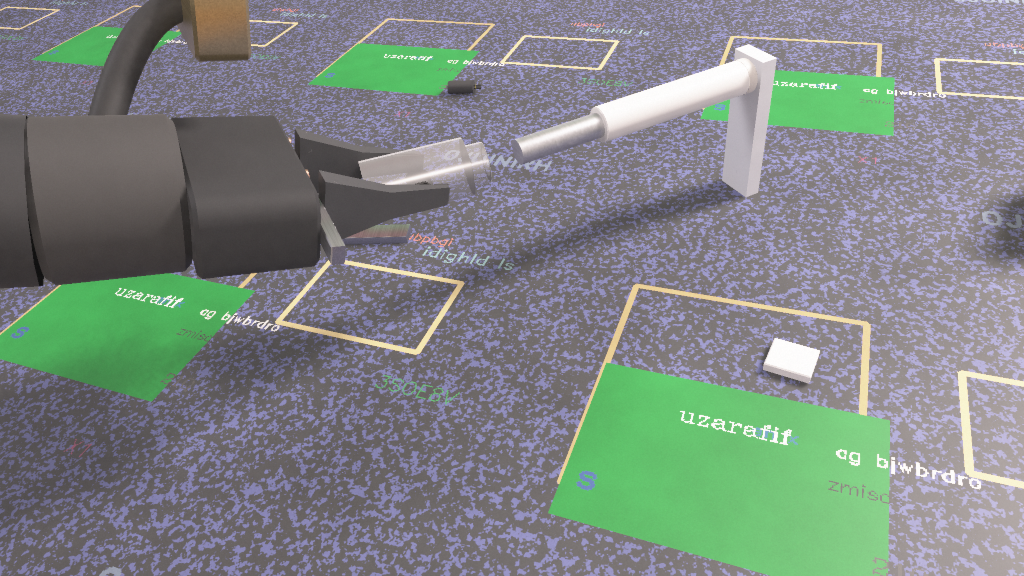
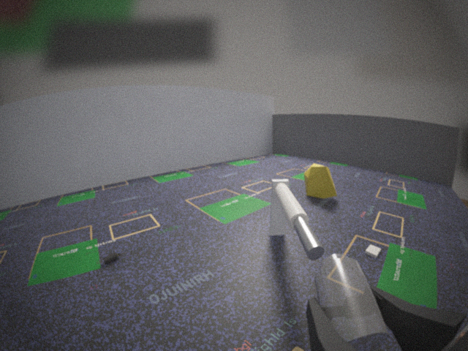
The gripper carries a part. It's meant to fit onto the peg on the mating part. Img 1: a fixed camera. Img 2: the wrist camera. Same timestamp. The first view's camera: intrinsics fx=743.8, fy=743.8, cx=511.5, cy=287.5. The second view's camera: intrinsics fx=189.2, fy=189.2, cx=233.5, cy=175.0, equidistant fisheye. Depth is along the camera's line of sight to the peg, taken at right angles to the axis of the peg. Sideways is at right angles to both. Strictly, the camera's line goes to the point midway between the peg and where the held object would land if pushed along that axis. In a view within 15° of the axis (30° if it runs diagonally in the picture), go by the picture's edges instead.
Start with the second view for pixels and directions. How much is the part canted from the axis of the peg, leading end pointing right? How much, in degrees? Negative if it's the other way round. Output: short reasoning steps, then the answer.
Leading end at (334, 265)
50 mm back along its center line: (352, 329)
If it were straight, that would be at (367, 325)
The difference has a component of 14.6 px left
At about 2.11 px/mm, that's 14.6 / 2.11 = 6.9 mm
Its rear end leans asin(6.9 / 50) = 8° that way, so its leading end points right
So: 8
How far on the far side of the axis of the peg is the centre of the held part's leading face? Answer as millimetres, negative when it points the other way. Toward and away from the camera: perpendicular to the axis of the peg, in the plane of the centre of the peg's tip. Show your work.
The second view: leading end at (334, 265), peg at (315, 253)
The first view: leading end at (485, 162), peg at (517, 152)
Let g be the gap along the axis, d the offset away from the second view's camera, and s the offset to the right in the second view
s ≈ 7.2 mm
In the second view it looks 13.9 mm out along the axis: 0.7 g + 0.72 d - 0.03 s = 13.9
In the first view it looks -0.4 mm across the axis (down is positive): 1.0 d - 0.02 s = -0.4
Solving: g = 20.4 mm, d = -0.3 mm
So: -0.3
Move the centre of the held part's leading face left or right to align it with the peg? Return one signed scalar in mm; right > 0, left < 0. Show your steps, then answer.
Leading end at (334, 265), peg at (315, 253)
Gap along the axis ≈ 20.5 mm
Pushed straight on, it lands at (324, 248)
Its miss has a component of 9.8 px right
Scale that way ≈ 1.35 px/mm
Offset = 9.8 / 1.35 = 7.3 mm
So: -7.3
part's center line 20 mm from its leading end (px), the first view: (447, 171)
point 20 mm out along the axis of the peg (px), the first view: (483, 163)
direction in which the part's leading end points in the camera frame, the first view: [0.95, -0.26, 0.15]
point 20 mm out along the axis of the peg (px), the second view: (324, 270)
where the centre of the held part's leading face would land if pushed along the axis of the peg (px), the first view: (522, 150)
